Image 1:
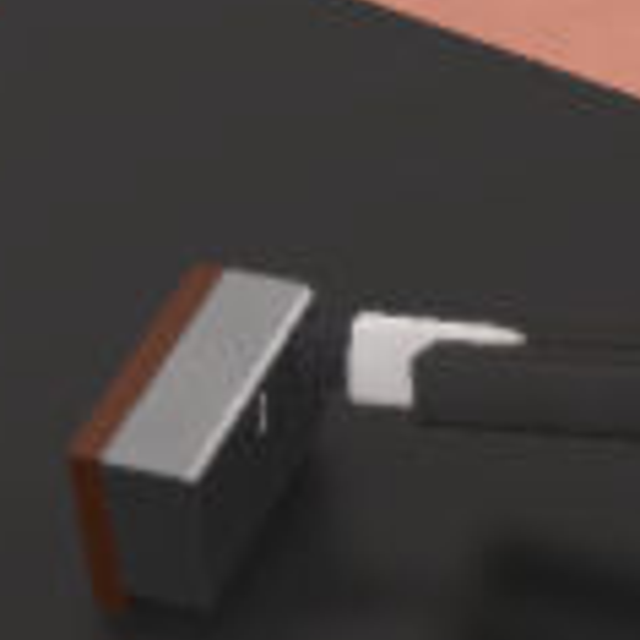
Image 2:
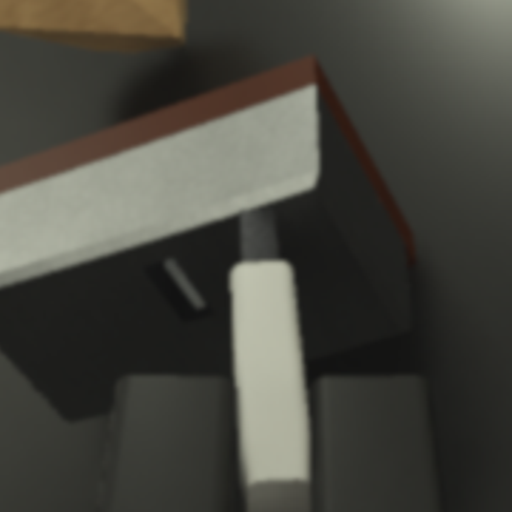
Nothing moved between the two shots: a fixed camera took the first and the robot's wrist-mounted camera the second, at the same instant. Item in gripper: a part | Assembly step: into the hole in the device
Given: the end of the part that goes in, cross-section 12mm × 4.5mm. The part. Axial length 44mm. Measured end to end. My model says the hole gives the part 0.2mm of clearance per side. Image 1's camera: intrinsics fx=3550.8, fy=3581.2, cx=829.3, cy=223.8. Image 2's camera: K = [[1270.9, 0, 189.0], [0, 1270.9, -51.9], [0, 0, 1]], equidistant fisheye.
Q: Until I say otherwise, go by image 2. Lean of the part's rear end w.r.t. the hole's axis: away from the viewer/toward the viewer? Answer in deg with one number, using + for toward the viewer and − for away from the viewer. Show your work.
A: If it were straight, the part would be seen about 46° from end-on
It's seen about 41° from end-on
Its rear end leans 46 - 41 = 5° toward the viewer, so its tip points away from the viewer
=> 5
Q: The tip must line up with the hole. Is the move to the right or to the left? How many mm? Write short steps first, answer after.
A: Tip at (256,243), hole at (179,291)
Gap along the axis ≈ 0.7 mm
Pushed straight in, it lands at (256,239)
Its miss has a component of 75.0 px to the right
Scale that way ≈ 7.64 px/mm
Offset = 75.0 / 7.64 = 9.8 mm
=> left, 9.8 mm
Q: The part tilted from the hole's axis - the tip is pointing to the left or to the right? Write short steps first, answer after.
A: Tip at (256,243)
30 mm back along its center line: (270,420)
If it were straight, that would be at (252,433)
The difference has a component of 16.9 px to the right
At about 9.06 px/mm, that's 16.9 / 9.06 = 1.9 mm
Its rear end leans asin(1.9 / 30) = 4° that way, so its tip points to the left
=> left
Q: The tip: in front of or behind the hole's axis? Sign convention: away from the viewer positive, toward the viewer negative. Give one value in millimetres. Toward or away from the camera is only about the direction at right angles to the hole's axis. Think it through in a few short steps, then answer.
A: Image 2: tip at (256,243), hole at (179,291)
Image 1: tip at (296,351), hole at (267,416)
Let g be the gap along the axis, d the offset away from image 2's camera, and s the offset to the right in image 2
s ≈ 9.8 mm
In image 2 it looks -6.9 mm out along the axis: 0.74 g + 0.67 d - 0.03 s = -6.9
In image 1 it looks -13.2 mm across the axis (down is positive): 0.96 d - 0.29 s = -13.2
Solving: g = 0.8 mm, d = -10.8 mm
=> -10.8
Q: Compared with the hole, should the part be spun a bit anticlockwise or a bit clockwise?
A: anticlockwise
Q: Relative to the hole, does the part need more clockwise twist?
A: No.
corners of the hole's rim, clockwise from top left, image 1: (268,383), (275,432), (265,448), (258,400)
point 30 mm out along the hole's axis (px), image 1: (414,446)
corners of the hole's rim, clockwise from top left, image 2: (141,267), (173,257), (215,314), (184,323)
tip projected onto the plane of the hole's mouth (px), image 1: (293,350)
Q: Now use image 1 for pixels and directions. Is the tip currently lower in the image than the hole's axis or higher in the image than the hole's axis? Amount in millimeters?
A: higher, 13.1 mm
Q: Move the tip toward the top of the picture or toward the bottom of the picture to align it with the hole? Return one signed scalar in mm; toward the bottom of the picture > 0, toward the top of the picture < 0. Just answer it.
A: 13.1
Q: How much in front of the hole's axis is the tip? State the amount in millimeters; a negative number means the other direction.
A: -6.3
